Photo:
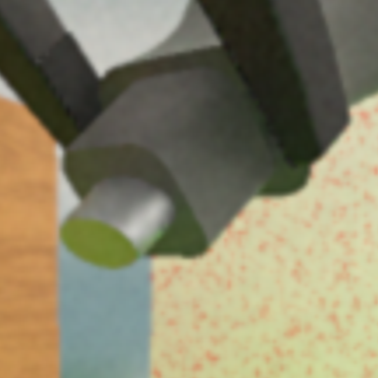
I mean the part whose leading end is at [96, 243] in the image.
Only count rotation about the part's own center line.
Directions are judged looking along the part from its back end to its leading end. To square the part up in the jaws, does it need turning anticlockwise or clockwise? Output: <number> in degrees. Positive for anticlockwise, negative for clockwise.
-5

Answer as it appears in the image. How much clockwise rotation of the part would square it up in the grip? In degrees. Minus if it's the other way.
-5

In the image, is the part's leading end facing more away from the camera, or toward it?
Toward
